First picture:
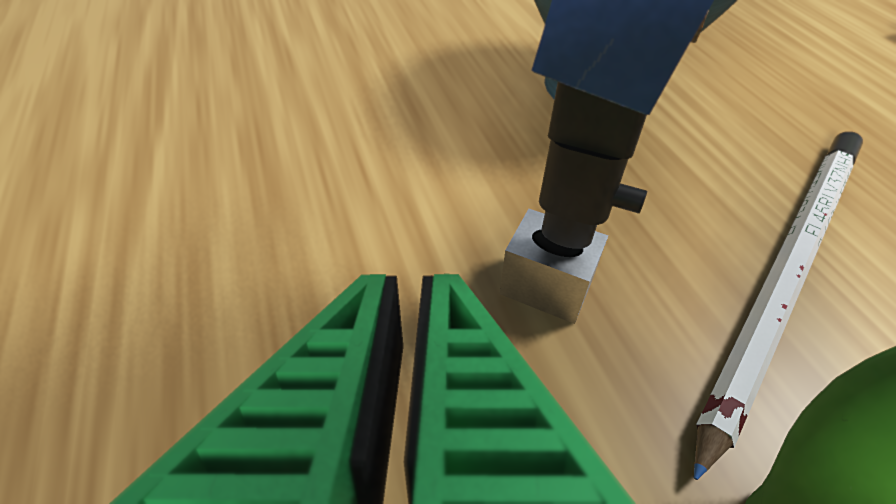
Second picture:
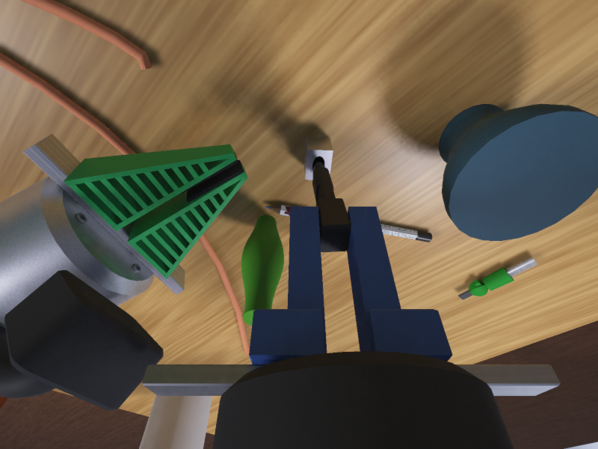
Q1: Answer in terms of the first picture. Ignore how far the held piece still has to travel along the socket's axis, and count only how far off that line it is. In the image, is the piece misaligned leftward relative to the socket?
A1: No
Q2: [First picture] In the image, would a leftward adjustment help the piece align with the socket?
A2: Yes
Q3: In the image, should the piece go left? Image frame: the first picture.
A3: Yes
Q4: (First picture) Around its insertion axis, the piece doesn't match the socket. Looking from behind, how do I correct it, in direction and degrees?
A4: Clockwise by 3°
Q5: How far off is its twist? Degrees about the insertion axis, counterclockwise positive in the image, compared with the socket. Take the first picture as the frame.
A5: +3
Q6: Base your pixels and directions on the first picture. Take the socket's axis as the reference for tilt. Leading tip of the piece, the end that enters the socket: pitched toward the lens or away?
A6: Toward the lens
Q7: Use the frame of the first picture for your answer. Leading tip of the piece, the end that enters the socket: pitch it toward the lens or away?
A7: Away
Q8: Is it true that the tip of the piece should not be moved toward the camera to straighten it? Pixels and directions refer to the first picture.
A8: Yes
